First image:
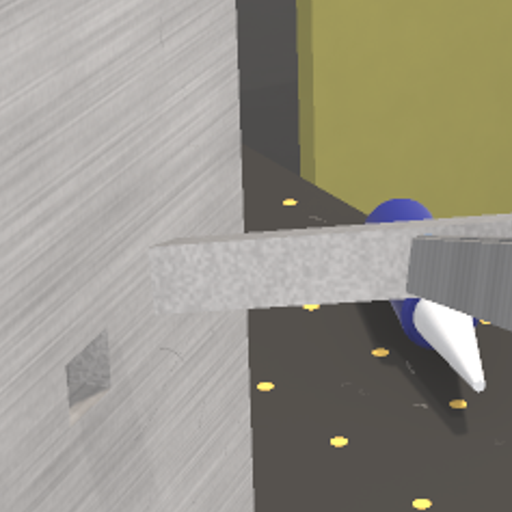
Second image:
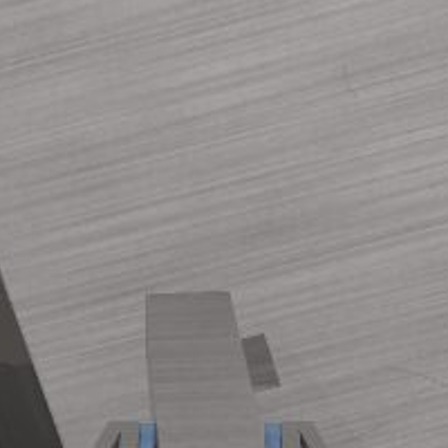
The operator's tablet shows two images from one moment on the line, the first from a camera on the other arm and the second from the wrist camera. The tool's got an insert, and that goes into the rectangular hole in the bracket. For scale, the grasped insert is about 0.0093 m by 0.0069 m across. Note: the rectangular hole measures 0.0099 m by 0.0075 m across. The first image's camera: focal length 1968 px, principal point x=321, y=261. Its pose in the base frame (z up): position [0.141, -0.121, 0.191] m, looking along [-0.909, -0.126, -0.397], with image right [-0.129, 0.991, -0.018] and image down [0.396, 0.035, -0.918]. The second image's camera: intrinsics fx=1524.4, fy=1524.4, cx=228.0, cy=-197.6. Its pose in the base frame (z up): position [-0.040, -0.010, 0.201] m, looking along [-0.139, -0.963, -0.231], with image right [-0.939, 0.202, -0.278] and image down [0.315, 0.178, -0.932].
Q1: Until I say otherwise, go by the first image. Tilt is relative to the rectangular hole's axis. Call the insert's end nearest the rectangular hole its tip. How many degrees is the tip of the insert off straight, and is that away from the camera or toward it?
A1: 4°, toward the camera

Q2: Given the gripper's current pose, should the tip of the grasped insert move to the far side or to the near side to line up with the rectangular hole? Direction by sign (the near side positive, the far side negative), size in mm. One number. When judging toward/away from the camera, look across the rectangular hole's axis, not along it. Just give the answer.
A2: -7

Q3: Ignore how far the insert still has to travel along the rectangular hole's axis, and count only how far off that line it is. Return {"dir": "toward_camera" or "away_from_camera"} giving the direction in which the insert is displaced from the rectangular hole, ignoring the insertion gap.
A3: {"dir": "toward_camera"}

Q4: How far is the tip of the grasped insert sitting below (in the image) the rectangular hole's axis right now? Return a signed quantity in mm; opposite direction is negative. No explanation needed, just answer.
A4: -12

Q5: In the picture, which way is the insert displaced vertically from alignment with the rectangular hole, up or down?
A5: Up

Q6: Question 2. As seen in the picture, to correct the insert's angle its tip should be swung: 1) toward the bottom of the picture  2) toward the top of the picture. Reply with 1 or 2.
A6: 2

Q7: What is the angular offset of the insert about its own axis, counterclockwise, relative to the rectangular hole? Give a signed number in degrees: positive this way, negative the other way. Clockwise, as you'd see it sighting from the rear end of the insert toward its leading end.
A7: -16

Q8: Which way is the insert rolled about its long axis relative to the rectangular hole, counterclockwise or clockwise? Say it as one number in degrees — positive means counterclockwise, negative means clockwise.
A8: -16
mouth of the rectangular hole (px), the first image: x=89, y=376
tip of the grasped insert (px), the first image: x=165, y=275
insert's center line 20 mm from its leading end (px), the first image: x=354, y=262
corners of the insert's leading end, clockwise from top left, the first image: x=147, y=247, x=176, y=238, x=182, y=302, x=154, y=314
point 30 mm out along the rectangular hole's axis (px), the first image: x=351, y=417
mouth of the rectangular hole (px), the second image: x=232, y=369
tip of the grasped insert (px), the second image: x=187, y=322
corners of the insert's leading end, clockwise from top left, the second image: x=145, y=294, x=229, y=290, x=229, y=351, x=145, y=355
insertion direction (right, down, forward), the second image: [0.01, -0.24, 0.97]
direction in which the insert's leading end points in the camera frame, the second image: [-0.09, -0.07, 0.99]
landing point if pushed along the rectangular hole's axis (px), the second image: x=190, y=272
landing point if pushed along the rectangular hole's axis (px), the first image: x=75, y=263

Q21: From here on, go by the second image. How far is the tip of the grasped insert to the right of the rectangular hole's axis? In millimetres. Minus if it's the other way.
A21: -5

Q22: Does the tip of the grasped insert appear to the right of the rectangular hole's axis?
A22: no
